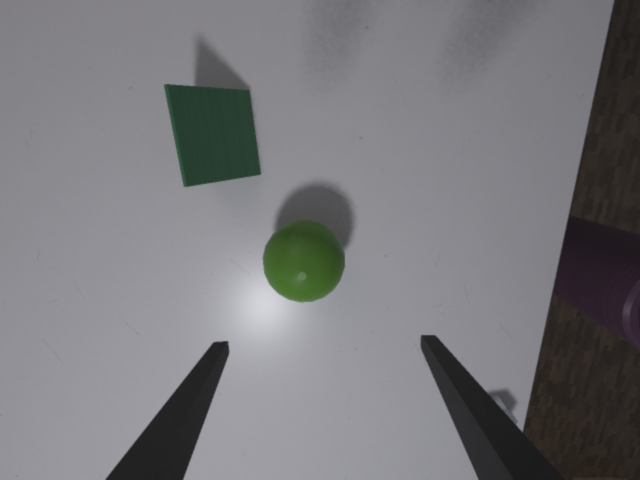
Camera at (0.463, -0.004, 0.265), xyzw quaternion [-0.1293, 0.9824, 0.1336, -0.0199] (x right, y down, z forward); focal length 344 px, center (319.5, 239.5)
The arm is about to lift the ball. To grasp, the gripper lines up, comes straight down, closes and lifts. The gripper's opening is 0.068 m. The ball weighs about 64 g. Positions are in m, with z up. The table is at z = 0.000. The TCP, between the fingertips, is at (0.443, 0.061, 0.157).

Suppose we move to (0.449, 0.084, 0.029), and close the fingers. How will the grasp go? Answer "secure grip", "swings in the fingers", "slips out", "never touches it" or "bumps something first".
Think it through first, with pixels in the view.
Open fingertips: (259, 272) and (352, 270)
Their height above the table: 0.029 m
Way in: clear.
The fingers overlap it by 0.029 m from their tips.
Width at the pads: 0.057 m
Once gripped, the pads press on it about 20° from head-on.
Weight: about 64 g
Center of mass: (304, 260), 0.008 m horizontally from the middle of where it's gripped
The pads can hold that.
Answer: secure grip
